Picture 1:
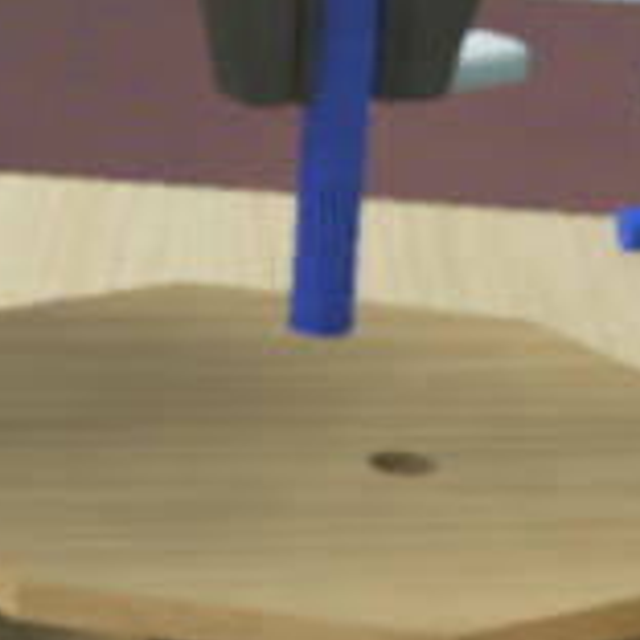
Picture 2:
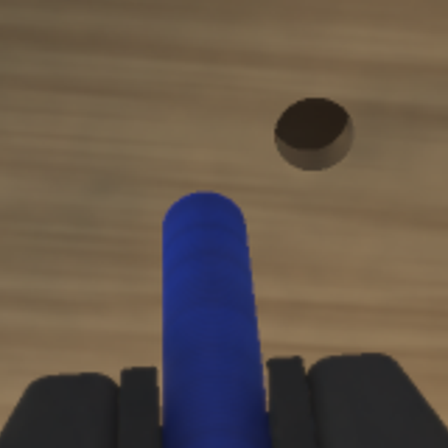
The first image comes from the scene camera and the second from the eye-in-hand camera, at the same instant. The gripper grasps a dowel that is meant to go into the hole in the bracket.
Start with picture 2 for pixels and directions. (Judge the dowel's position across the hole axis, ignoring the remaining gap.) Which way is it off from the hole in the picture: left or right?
Left
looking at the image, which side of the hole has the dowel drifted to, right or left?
left
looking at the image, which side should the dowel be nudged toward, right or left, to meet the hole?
right
